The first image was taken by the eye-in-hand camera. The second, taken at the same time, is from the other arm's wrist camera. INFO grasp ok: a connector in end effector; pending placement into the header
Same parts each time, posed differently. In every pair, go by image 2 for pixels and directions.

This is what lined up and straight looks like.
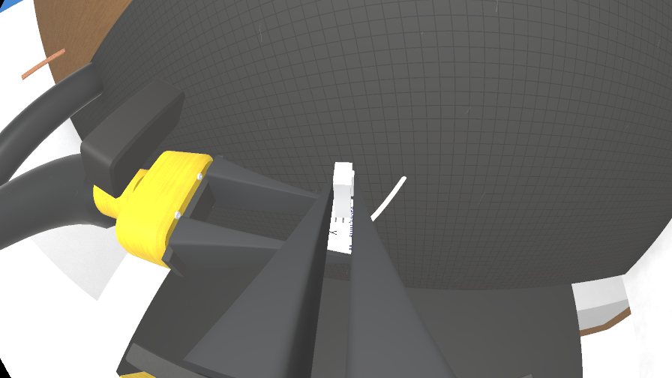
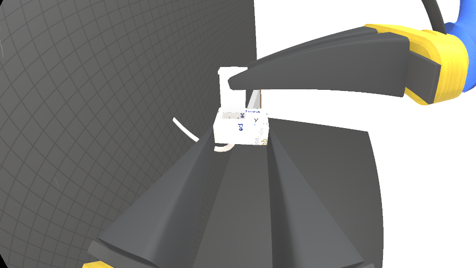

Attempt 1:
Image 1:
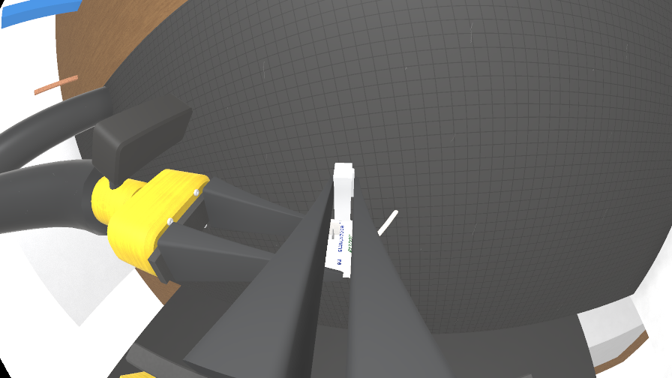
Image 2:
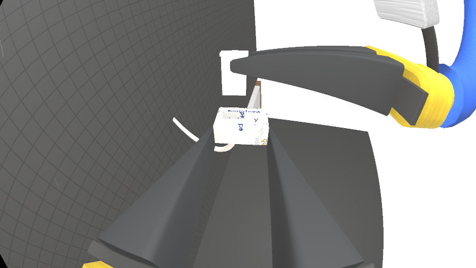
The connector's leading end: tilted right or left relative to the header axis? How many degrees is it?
0 degrees
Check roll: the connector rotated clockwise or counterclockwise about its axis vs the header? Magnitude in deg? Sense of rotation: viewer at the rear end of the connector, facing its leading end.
Counterclockwise, 1 degree
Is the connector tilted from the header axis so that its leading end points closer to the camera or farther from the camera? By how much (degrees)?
0 degrees
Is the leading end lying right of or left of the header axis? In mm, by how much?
Right, 0.7 mm
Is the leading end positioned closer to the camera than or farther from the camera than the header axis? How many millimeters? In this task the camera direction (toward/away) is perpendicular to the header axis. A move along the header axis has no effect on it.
Farther, 6.0 mm
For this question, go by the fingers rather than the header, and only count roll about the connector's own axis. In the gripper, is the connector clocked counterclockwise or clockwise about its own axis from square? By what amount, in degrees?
Counterclockwise, 1 degree
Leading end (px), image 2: [234, 92]
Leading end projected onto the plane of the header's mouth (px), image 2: [234, 110]
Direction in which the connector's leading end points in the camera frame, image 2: [-0.02, 0.80, 0.60]

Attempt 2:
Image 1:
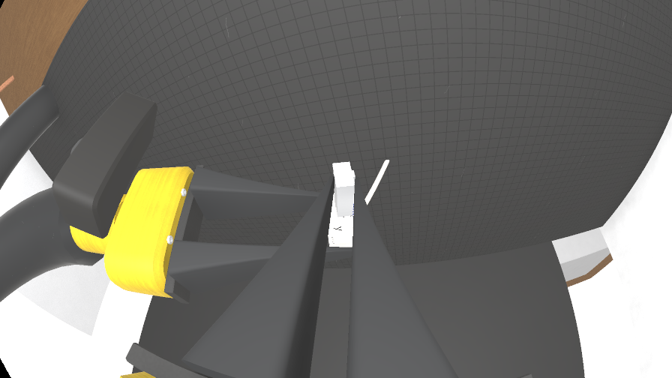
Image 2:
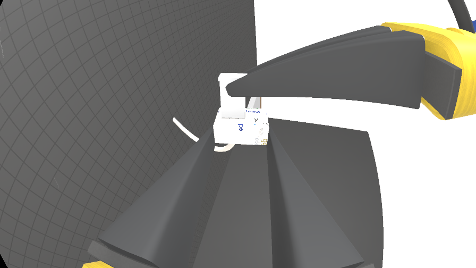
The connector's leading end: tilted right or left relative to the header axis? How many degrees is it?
0 degrees
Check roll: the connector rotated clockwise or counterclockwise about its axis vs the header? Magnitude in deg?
0 degrees
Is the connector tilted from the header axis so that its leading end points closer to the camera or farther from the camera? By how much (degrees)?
0 degrees
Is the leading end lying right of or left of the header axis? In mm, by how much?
Left, 0.1 mm
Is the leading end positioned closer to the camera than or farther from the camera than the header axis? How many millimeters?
Farther, 0.2 mm
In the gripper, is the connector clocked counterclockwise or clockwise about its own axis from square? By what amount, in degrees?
Counterclockwise, 11 degrees
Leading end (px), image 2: [233, 114]
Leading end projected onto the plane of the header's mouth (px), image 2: [233, 115]
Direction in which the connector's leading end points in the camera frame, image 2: [-0.02, 0.80, 0.60]

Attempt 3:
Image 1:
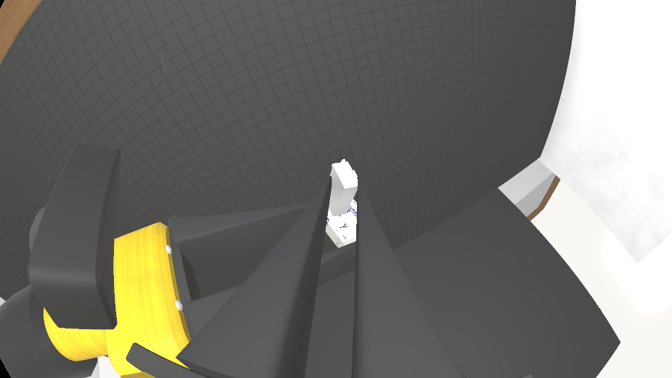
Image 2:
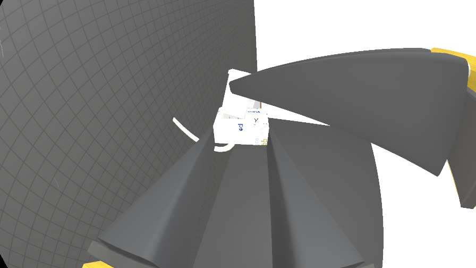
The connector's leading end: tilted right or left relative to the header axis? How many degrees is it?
Left, 13 degrees
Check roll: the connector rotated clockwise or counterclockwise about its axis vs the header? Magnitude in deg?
Clockwise, 9 degrees
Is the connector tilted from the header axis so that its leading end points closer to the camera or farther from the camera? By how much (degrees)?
Closer, 8 degrees
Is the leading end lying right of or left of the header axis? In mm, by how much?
Left, 0.1 mm
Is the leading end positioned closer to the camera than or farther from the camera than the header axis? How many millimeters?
Closer, 1.8 mm
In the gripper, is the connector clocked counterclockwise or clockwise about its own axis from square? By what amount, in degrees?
Counterclockwise, 27 degrees
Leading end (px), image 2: [233, 113]
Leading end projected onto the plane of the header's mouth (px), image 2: [233, 116]
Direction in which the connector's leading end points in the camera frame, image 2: [-0.24, 0.86, 0.45]
